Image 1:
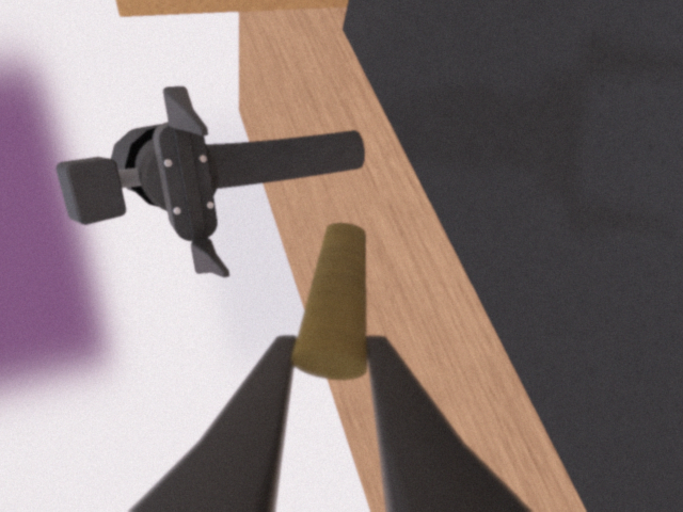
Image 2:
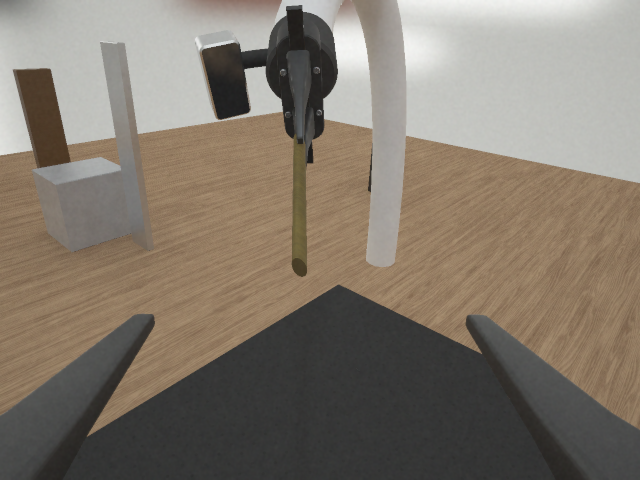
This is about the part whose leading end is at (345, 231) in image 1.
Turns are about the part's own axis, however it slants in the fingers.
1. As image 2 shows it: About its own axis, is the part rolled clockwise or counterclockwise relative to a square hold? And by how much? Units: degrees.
7° counterclockwise
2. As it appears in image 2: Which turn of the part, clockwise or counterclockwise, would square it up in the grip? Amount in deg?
7° clockwise
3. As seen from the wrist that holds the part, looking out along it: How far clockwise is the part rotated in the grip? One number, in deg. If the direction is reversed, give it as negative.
7
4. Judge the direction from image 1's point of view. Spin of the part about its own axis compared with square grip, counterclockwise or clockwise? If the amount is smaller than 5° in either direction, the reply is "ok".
Clockwise
